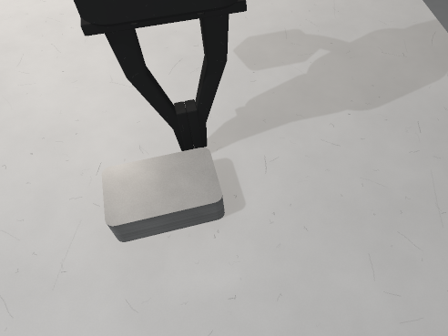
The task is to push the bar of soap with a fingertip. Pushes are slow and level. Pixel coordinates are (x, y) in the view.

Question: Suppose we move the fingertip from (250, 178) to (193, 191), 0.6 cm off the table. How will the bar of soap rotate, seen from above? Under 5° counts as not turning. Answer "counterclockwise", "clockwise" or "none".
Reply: none
